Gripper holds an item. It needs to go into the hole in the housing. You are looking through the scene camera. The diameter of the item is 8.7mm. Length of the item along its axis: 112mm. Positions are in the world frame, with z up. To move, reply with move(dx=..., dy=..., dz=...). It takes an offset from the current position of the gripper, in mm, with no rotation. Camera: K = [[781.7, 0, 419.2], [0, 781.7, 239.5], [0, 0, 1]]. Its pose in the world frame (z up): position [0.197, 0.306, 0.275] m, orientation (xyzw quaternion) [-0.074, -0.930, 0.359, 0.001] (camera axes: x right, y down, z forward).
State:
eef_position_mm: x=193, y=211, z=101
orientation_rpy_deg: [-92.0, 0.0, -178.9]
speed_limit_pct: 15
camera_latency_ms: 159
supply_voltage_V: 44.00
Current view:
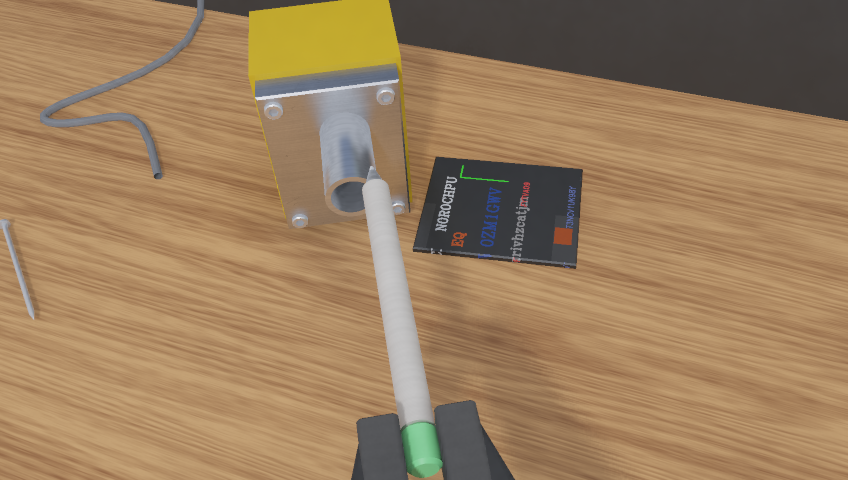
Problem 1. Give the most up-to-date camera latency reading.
159 ms
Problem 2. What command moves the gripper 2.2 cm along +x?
move(dx=22, dy=0, dz=0)
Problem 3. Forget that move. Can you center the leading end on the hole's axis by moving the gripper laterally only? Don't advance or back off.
move(dx=8, dy=0, dz=-13)
